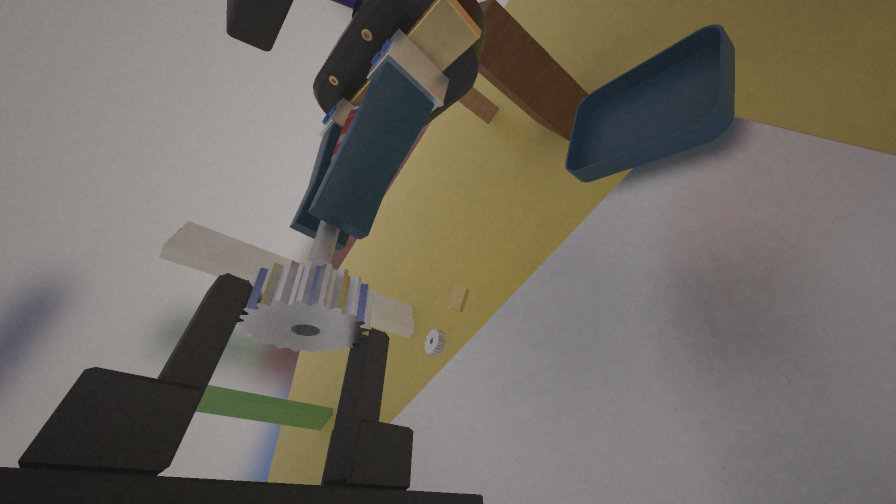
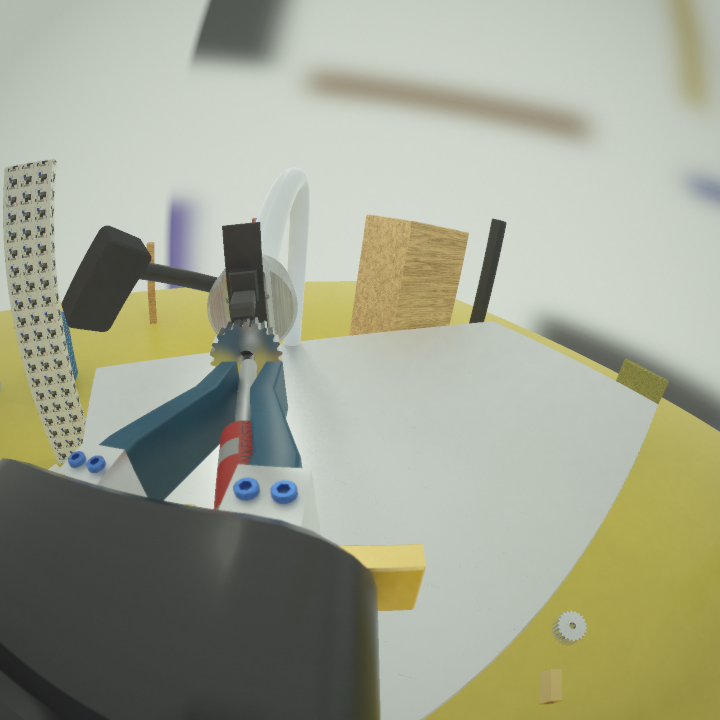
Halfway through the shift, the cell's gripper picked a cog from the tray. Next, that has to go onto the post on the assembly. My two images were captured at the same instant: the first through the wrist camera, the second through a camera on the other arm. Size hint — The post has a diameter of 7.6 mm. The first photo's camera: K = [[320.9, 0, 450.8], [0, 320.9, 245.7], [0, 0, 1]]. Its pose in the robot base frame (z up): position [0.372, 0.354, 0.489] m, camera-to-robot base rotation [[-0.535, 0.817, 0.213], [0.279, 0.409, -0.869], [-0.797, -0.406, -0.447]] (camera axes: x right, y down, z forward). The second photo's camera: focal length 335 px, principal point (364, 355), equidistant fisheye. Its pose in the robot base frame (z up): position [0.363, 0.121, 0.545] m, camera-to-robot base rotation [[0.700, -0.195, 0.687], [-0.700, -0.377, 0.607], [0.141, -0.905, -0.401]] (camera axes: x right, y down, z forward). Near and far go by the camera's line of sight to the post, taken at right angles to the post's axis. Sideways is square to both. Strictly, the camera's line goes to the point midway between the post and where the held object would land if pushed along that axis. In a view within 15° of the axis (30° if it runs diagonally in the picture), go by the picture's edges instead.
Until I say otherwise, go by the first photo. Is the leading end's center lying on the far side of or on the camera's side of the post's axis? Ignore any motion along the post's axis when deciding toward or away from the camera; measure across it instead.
camera's side
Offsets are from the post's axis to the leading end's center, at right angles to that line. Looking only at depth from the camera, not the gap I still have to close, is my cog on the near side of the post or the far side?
It's on the near side.
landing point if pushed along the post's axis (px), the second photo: (245, 368)
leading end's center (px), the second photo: (246, 358)
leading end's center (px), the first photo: (314, 293)
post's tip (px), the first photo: (318, 264)
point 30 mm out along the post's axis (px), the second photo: (250, 343)
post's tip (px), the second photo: (248, 366)
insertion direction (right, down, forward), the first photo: [-0.02, -0.77, 0.64]
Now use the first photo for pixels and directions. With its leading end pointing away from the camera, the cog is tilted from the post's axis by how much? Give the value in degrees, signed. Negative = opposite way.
0
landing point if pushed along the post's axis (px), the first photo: (323, 263)
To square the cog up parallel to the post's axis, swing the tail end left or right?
left
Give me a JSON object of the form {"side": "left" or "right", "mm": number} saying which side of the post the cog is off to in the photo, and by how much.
{"side": "right", "mm": 1.4}
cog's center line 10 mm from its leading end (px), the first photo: (307, 321)
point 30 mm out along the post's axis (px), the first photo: (293, 347)
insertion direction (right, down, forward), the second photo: [0.28, 0.38, -0.88]
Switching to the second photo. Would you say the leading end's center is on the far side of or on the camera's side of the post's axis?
far side
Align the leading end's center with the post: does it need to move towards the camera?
yes
